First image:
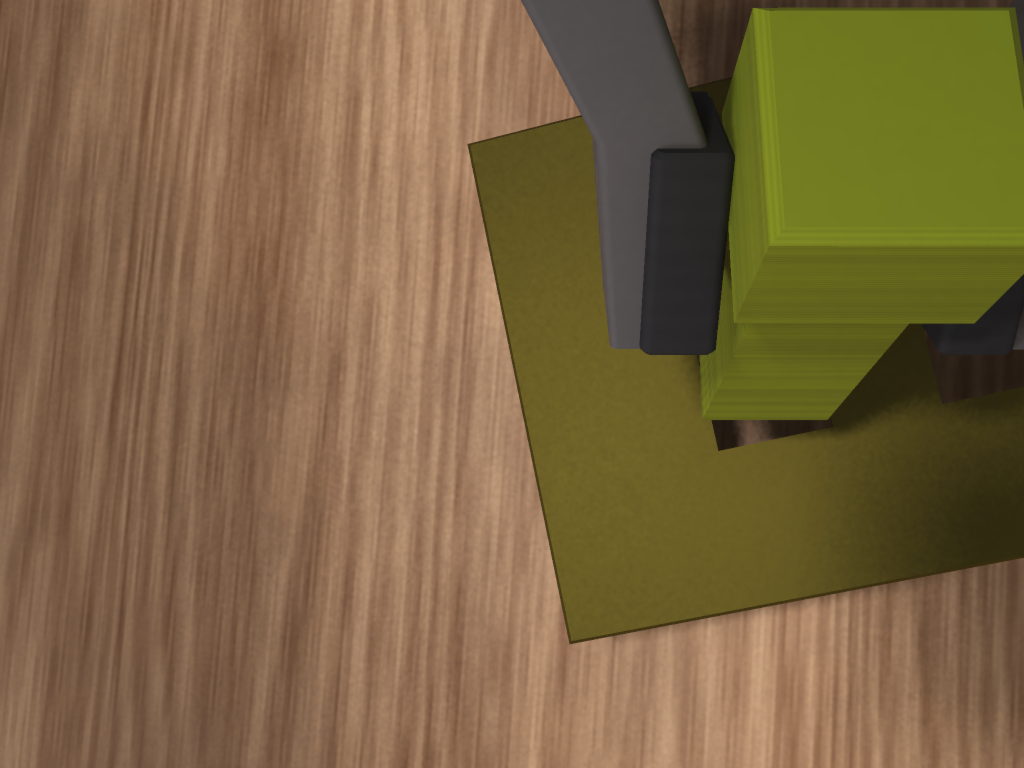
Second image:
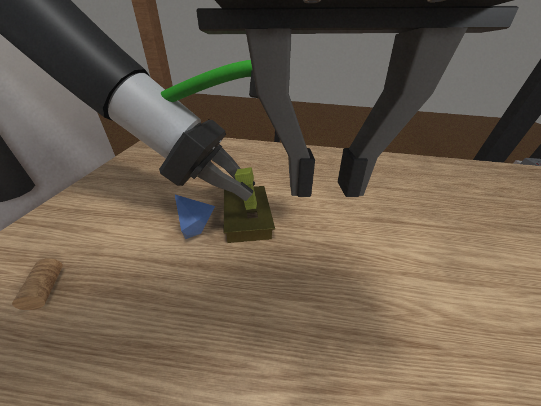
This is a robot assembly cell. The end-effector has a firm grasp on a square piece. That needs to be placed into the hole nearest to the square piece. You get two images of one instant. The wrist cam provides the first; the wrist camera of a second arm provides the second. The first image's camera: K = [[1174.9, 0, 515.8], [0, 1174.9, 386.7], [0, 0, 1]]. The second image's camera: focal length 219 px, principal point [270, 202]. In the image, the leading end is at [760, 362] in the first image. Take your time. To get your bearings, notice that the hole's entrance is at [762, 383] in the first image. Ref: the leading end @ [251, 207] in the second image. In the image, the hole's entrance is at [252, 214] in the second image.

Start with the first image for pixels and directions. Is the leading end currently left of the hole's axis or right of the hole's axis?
left
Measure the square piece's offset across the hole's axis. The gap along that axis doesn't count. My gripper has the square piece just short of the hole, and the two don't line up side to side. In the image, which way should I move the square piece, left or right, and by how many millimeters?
Right, 1 mm
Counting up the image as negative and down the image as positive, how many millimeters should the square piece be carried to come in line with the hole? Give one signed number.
+1 mm
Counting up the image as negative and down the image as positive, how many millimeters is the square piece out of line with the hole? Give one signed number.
-1 mm
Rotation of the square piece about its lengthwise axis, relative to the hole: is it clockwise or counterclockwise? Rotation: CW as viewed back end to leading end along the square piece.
clockwise
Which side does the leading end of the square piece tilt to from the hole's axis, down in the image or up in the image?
down
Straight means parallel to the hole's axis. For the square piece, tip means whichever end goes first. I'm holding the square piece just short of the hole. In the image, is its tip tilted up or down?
Down
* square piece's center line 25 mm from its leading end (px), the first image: [807, 279]
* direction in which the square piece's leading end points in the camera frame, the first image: [0.01, 0.31, 0.95]
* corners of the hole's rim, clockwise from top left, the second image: [246, 211], [256, 211], [258, 217], [247, 218]
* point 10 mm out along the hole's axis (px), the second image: [252, 209]
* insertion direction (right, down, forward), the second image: [-0.05, 0.79, 0.61]
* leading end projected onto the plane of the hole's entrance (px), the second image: [251, 215]
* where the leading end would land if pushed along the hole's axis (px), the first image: [755, 376]
